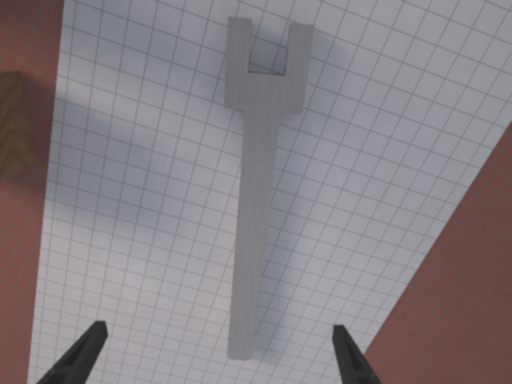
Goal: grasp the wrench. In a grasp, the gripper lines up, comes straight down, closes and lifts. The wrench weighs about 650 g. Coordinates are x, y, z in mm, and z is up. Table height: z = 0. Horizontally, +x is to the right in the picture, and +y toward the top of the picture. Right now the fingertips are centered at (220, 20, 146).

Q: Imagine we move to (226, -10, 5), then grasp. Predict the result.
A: It's held firmly, and lifts cleanly.
